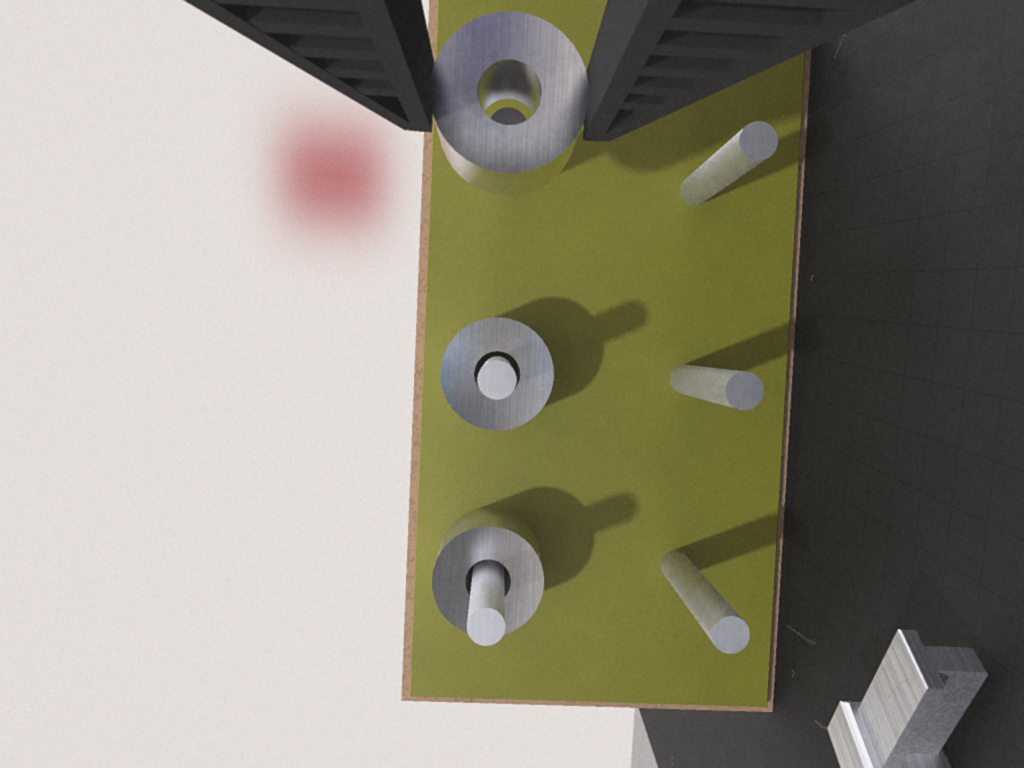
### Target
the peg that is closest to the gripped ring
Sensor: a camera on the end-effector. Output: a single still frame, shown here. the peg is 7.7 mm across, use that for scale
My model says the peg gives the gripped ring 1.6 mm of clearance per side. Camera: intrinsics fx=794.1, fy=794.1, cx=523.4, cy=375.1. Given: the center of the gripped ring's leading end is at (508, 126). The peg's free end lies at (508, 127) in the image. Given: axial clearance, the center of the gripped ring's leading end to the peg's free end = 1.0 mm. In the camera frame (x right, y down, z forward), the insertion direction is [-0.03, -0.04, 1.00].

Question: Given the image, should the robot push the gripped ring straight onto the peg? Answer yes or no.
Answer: Yes. It's lined up and straight, so guide it straight on.
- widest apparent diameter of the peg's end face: 40 px
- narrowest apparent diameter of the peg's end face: 39 px
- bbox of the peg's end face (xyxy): [488, 107, 527, 147]
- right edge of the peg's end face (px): (527, 128)
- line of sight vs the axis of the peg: 15°
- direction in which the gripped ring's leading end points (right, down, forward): [-0.03, -0.04, 1.00]
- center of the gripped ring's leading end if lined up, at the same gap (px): (508, 125)
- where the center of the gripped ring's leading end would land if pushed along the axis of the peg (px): (507, 128)
